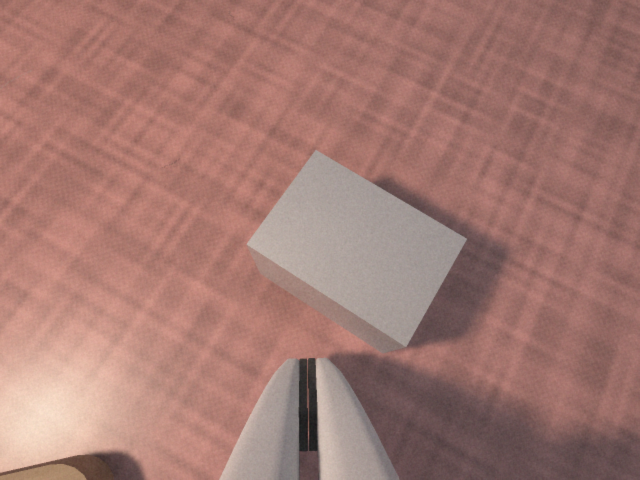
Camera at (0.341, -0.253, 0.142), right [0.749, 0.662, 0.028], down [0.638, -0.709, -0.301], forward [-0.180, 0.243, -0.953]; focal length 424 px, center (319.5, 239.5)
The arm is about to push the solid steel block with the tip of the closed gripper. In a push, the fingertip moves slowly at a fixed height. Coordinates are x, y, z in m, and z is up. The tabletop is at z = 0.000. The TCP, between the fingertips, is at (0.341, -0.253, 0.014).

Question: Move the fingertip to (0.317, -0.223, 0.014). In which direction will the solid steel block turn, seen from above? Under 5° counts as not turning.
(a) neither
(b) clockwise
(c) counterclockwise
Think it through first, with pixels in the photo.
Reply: The push goes from (307, 375) to (312, 247).
In the photo, it goes mostly up.
The center of mass is at (351, 258).
The push's line passes left of the center of mass.
Pushing up, left of the center of mass, turns it clockwise.
Answer: b

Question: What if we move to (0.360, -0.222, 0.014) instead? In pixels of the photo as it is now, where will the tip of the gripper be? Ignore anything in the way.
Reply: (423, 336)

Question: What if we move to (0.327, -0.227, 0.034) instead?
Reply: (331, 260)

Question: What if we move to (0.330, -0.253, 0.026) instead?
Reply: (276, 346)

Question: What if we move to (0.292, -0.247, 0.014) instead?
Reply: (202, 252)

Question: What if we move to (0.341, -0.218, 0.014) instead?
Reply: (383, 286)
